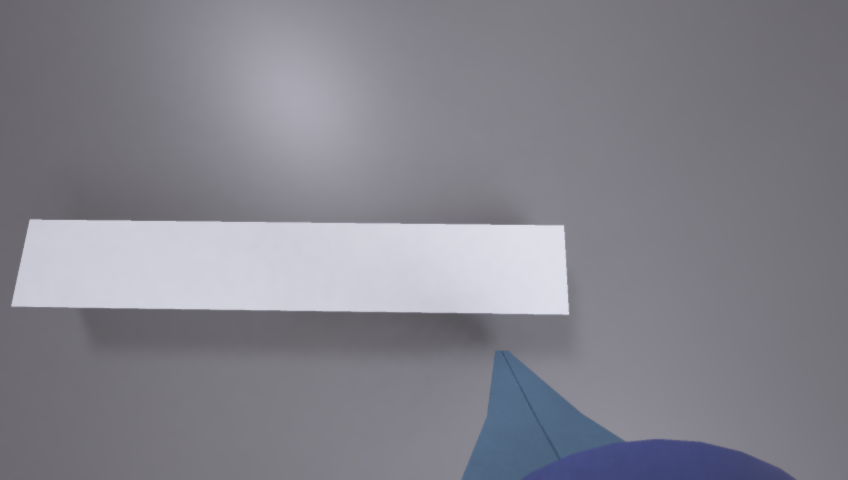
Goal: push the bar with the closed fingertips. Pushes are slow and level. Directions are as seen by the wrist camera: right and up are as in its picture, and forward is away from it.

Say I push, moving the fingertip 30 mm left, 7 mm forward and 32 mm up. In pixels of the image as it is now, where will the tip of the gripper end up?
[416, 263]

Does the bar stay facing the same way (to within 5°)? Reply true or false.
false
